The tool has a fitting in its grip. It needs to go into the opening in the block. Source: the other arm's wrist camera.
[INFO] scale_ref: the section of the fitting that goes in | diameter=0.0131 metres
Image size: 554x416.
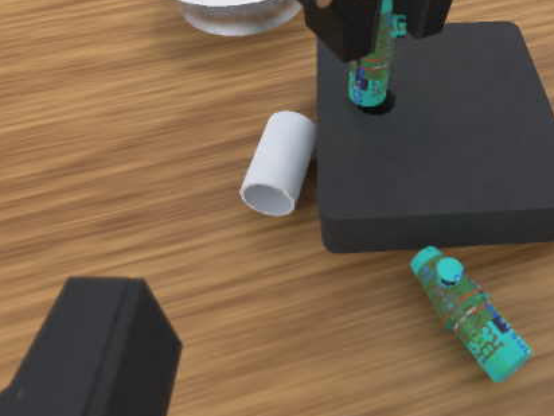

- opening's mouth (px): [375, 100]
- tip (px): [366, 94]
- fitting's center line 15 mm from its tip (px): [370, 60]
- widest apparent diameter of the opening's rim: 40 px
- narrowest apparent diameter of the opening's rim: 28 px
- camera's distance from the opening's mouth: 19.7 cm
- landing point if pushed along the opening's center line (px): [366, 99]
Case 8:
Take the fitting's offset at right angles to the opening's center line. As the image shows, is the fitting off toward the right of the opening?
No
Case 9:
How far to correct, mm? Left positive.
-3.1 mm
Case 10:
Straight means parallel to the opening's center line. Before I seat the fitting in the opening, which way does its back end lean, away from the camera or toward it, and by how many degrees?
Away from the camera, by 4.1 degrees.
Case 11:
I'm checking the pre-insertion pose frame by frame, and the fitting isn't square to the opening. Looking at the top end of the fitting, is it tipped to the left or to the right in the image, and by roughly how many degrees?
To the right, about 4.4°
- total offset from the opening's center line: 0.0031 m
